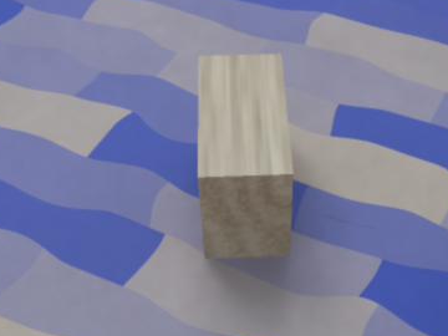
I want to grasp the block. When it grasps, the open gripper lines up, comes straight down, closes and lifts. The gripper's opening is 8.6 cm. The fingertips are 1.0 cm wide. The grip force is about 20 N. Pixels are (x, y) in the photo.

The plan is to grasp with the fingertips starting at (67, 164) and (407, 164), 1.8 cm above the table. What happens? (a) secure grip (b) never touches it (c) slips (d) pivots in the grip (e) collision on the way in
a
